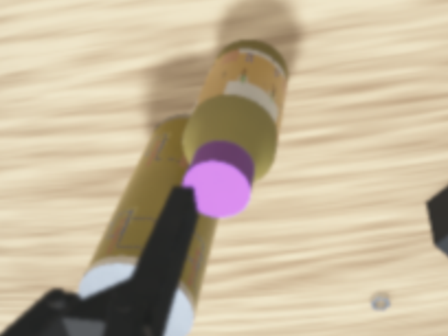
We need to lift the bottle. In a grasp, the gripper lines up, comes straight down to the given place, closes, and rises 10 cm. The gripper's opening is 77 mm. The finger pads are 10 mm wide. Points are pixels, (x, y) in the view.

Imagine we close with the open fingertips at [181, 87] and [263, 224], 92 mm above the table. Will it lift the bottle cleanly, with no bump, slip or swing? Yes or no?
Yes
